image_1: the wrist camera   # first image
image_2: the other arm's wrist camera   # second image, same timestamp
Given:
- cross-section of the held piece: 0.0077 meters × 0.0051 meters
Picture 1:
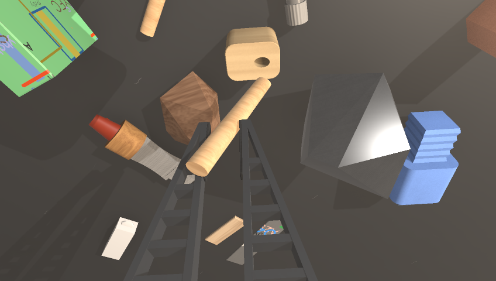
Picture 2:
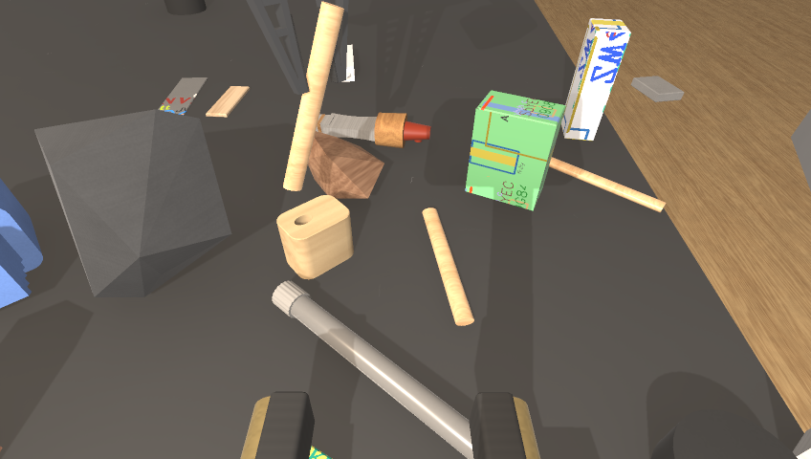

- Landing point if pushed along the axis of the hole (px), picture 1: (262, 70)
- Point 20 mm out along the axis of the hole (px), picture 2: (295, 181)
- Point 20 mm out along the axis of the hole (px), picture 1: (264, 79)
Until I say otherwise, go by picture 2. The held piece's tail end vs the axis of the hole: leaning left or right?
Right
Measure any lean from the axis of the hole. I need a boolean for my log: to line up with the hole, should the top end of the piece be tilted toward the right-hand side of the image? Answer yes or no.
no
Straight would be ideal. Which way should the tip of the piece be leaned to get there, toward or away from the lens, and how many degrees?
Away from the lens, 5°
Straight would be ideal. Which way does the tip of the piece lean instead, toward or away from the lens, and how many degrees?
Toward the lens, 5°
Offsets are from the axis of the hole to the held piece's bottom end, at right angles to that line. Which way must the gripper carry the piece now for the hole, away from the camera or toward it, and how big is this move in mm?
Toward the camera, 4.0 mm.
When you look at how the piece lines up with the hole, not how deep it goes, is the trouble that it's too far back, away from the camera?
Yes
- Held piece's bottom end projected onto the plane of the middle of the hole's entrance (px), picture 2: (298, 214)
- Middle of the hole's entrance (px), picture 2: (303, 219)
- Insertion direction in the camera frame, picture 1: [-0.02, -0.62, 0.79]
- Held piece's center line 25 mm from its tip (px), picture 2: (305, 131)
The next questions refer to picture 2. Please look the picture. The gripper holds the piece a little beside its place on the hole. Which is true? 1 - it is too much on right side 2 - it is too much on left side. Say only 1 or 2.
2
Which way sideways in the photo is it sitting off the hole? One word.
left
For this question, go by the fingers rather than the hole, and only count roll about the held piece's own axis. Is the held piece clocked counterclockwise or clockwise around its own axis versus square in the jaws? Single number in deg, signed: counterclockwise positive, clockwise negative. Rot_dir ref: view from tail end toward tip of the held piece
-19
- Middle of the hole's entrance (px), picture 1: (261, 62)
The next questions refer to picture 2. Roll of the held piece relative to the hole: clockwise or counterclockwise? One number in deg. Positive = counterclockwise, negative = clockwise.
-18
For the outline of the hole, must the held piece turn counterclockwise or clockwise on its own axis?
Counterclockwise
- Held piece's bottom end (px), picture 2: (292, 187)
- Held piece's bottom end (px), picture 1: (263, 82)
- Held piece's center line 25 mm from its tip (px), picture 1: (246, 105)
